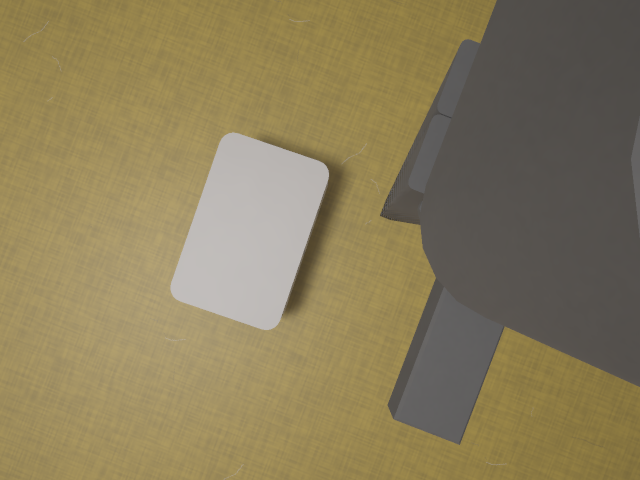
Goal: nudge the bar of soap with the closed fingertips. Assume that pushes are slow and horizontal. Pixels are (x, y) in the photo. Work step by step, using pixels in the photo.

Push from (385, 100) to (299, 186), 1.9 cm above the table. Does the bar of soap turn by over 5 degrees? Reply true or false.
Center of mass: (254, 231)
Looking along the push, its line passes 0.1 cm left of the center of mass.
That leaves almost no lever to turn it.
Answer: false
